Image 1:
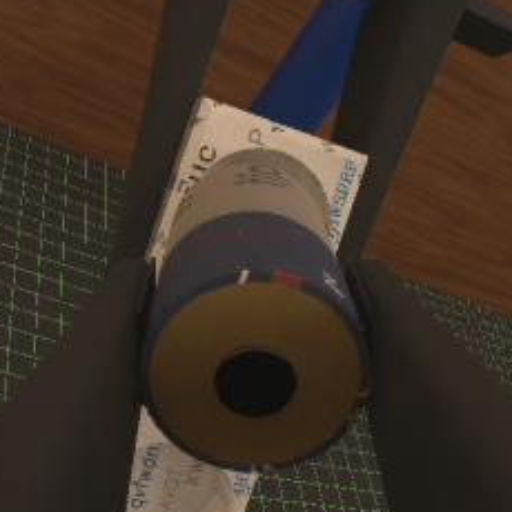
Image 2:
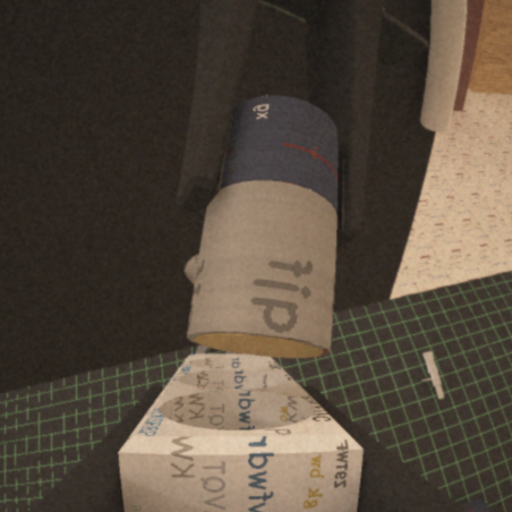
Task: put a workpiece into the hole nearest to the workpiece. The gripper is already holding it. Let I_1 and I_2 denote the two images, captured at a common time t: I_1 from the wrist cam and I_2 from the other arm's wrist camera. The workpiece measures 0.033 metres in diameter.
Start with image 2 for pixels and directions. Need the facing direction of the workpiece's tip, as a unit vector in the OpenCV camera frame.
[-0.11, 0.98, -0.16]
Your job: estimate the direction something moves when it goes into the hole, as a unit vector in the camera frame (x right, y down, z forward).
[0.00, 1.00, 0.07]
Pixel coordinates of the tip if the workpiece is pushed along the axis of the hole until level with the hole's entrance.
(257, 403)
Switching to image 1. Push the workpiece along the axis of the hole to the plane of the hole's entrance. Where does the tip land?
(235, 229)
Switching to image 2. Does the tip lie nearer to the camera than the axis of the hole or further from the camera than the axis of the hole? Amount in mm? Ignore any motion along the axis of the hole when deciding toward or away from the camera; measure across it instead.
Further, 3.1 mm
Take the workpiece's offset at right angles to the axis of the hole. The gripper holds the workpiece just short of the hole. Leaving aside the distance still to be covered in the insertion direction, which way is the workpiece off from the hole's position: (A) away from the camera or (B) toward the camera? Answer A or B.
A
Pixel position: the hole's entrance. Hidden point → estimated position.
(237, 406)
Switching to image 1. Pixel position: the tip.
(247, 237)
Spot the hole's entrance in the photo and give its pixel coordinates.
(258, 223)
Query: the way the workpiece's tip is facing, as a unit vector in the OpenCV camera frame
[-0.07, -0.24, 0.97]
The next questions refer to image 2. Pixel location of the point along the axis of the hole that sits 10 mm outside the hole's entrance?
(237, 363)
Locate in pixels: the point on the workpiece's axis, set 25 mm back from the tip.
(268, 247)
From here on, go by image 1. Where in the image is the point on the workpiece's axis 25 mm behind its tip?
(249, 282)
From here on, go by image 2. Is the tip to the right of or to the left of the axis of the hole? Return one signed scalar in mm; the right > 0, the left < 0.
4.7
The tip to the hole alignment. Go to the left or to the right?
Left
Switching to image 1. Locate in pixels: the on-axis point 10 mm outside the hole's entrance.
(268, 230)
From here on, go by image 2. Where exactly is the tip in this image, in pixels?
(258, 347)
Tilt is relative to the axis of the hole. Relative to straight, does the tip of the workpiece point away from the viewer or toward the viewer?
toward
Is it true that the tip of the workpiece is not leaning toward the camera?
No
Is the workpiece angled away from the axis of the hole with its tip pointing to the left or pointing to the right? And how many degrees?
Left, 6.0°
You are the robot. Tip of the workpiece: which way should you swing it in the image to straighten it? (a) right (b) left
a
